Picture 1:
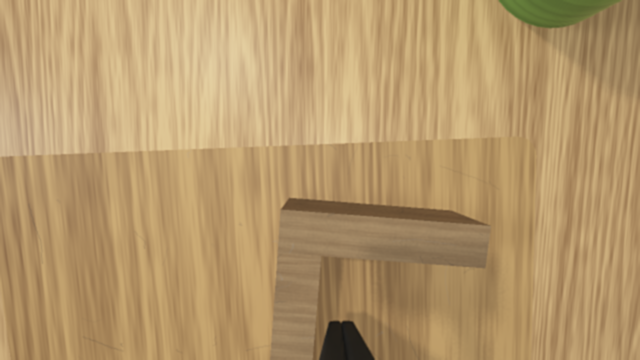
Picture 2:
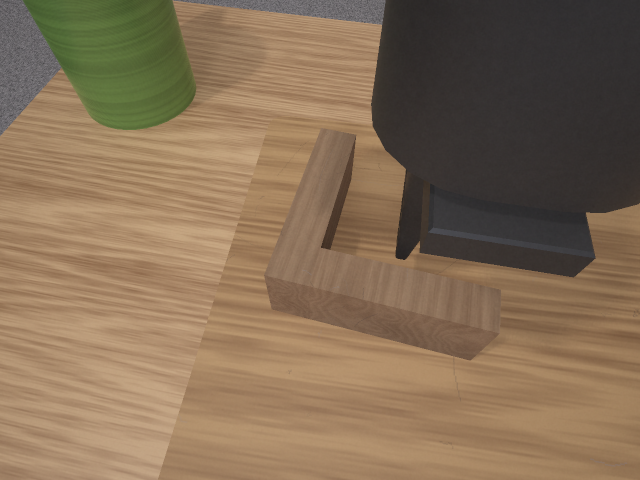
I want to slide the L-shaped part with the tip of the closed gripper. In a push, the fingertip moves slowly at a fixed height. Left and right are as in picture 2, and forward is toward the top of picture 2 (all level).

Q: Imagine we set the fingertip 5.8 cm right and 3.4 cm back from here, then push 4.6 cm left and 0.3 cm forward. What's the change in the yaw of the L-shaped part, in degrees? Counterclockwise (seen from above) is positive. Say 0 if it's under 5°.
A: -9
